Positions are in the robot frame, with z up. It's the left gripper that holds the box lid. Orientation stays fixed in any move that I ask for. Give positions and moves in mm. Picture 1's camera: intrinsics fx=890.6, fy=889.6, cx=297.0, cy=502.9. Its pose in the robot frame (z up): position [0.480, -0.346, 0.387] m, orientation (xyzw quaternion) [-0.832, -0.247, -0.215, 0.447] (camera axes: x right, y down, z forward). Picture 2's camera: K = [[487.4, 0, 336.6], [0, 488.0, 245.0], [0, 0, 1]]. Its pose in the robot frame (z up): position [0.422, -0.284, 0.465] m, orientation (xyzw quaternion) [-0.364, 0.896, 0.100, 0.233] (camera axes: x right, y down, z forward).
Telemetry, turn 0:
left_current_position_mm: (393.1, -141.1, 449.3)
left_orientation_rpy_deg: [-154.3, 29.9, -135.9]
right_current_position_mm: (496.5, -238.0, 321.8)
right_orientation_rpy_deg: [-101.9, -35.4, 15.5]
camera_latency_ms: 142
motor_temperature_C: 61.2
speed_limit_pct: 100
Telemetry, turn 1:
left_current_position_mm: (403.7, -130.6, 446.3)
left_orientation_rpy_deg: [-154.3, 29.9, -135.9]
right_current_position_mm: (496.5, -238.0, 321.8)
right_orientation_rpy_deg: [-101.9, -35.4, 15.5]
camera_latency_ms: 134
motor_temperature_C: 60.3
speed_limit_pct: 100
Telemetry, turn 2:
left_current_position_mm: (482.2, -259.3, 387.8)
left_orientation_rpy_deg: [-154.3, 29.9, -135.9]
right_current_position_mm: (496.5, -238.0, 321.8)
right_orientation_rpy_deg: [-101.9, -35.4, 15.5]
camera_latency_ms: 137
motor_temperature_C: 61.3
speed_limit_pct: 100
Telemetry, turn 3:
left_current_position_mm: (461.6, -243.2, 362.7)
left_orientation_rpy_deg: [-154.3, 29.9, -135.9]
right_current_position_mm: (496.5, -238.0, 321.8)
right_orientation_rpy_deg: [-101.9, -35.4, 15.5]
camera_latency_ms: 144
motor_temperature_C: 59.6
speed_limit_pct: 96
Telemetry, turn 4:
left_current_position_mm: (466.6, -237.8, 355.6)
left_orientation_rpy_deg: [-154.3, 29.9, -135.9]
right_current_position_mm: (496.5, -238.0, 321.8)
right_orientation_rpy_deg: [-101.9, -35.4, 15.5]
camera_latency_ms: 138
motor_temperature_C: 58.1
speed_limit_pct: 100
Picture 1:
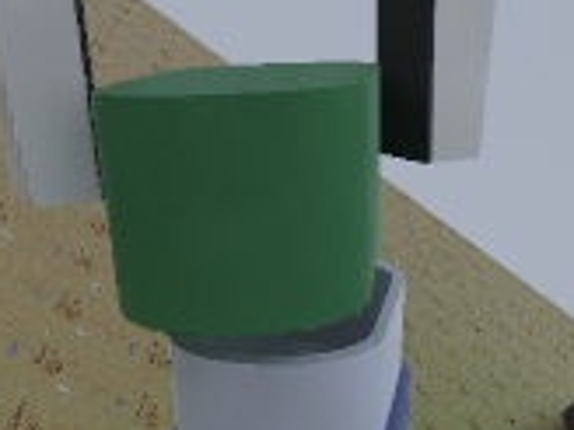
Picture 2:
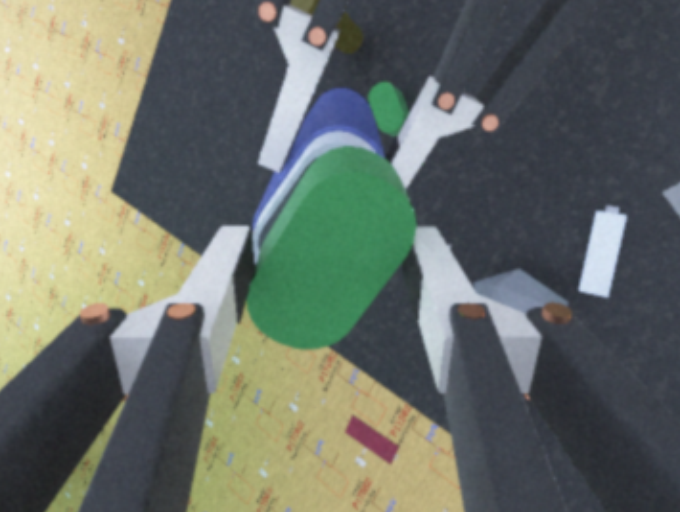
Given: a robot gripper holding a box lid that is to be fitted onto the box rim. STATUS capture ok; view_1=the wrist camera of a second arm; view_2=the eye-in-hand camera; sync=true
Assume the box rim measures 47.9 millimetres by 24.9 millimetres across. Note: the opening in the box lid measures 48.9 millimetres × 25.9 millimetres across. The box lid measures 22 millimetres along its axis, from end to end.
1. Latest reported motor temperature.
58.1 C
